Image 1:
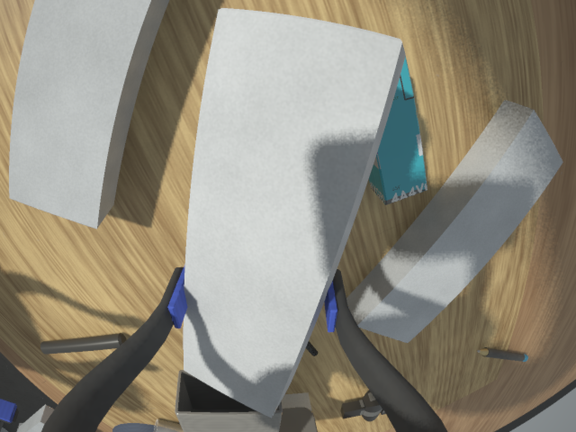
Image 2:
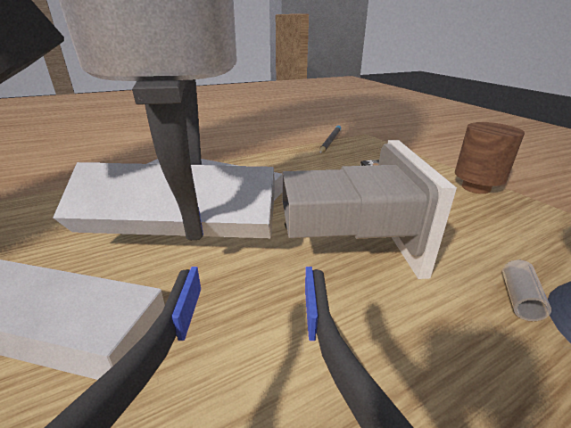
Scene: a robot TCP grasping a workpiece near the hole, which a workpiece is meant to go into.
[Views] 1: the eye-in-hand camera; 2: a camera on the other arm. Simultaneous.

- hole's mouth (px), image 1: [227, 391]
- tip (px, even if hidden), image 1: [237, 379]
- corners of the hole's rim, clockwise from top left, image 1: [181, 371], [274, 370], [279, 410], [177, 411]
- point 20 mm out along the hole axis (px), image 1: [224, 365]
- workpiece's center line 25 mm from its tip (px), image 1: [244, 341]
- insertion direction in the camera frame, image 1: [-0.08, 0.88, 0.47]
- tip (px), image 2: [272, 202]
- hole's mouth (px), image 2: [285, 202]
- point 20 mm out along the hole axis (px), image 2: [251, 204]
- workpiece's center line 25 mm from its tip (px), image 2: [231, 201]
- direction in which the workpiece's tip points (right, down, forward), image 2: [1.00, 0.03, -0.04]
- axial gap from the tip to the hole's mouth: 7.4 mm
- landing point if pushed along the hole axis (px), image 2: [284, 201]
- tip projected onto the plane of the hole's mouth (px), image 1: [237, 388]

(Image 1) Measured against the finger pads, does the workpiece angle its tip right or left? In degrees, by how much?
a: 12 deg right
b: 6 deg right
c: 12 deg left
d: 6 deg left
c

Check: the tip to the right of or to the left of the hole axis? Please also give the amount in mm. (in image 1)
4.3 mm right

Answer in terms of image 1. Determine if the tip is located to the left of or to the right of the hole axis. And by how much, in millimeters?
4.3 mm right

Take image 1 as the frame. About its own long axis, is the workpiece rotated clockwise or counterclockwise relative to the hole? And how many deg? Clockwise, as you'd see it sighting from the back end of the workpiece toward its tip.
31 deg clockwise

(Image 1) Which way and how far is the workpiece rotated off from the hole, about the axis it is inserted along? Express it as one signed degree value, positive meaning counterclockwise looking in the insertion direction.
-31°

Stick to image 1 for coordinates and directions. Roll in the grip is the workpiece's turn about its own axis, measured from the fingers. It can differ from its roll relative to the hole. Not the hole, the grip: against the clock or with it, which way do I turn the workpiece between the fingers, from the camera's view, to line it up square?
against

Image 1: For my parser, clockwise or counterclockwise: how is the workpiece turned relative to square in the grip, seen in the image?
clockwise

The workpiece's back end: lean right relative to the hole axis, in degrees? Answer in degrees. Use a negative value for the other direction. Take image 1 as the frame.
8

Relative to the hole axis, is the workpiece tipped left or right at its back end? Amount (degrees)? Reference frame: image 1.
8 deg right

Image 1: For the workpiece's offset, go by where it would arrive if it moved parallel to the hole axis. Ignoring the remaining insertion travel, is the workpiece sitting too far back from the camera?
Yes.

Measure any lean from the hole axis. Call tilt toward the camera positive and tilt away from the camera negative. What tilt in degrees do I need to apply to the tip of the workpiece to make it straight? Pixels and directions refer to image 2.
-7°
